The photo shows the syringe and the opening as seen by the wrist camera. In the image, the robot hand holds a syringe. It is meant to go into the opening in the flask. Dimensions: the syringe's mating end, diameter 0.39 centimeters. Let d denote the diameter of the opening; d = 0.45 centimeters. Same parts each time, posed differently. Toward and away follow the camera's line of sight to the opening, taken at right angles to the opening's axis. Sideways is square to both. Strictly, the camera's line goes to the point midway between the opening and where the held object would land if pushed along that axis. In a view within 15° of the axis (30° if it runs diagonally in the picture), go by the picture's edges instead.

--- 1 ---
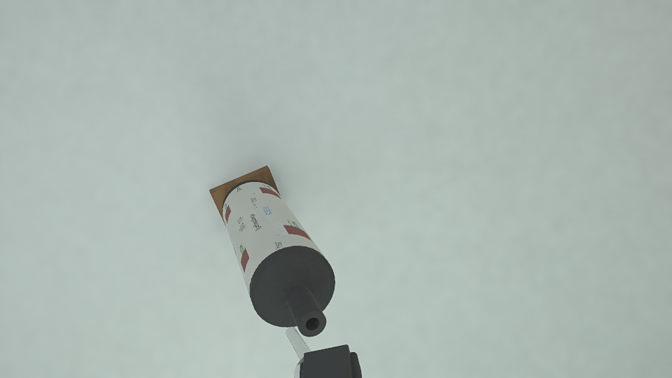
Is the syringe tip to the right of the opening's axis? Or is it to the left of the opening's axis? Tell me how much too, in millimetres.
left, 7 mm
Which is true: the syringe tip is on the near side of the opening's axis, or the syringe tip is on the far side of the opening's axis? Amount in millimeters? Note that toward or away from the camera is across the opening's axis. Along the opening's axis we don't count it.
near side, 5 mm
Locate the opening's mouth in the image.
x=312, y=324
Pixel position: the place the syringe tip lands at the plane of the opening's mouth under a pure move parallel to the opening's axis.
x=286, y=322
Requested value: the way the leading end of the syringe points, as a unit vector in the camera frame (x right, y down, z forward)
[-0.41, -0.27, 0.87]

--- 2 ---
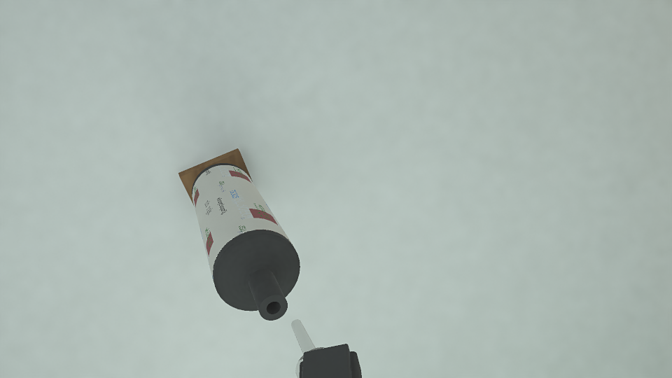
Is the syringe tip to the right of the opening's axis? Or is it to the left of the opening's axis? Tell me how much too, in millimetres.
right, 4 mm
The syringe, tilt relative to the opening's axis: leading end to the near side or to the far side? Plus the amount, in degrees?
0°
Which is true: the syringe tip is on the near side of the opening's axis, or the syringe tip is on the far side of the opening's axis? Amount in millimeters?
far side, 2 mm
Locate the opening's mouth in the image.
x=273, y=307
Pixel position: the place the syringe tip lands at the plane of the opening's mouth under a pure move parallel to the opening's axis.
x=287, y=305
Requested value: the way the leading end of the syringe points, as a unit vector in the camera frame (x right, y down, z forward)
[-0.35, -0.32, 0.88]

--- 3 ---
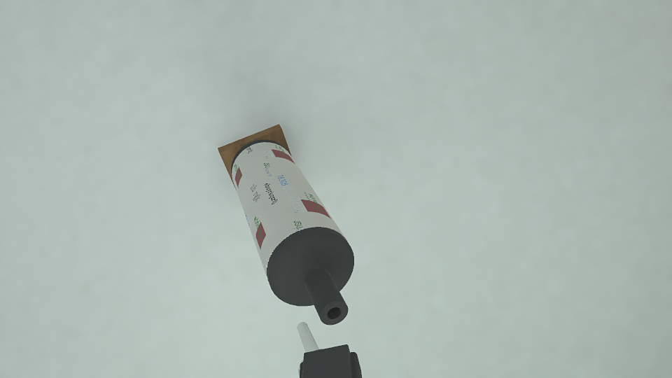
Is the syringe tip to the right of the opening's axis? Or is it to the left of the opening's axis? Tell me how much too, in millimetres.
left, 10 mm
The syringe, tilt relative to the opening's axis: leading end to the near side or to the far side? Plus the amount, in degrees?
far side, 9°
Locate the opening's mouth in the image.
x=334, y=313
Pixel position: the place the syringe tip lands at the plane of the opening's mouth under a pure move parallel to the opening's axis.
x=301, y=325
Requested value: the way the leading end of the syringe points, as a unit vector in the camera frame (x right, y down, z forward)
[-0.30, -0.30, 0.91]

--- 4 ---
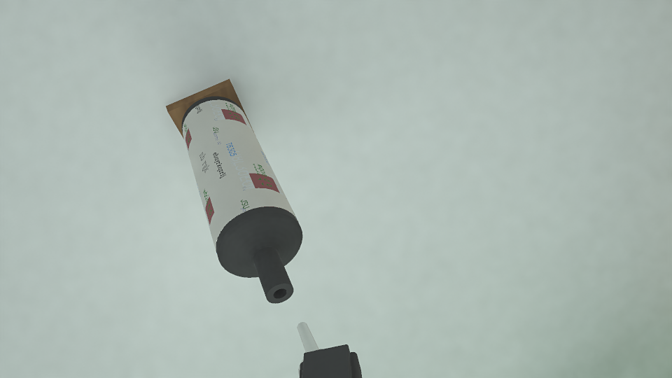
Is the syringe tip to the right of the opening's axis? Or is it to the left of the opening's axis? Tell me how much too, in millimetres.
right, 3 mm
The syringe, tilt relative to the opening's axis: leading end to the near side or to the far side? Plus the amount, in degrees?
far side, 20°
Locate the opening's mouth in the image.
x=280, y=293
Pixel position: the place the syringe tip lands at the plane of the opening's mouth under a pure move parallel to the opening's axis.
x=287, y=290
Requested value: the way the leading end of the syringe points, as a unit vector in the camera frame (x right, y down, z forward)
[-0.30, -0.30, 0.91]
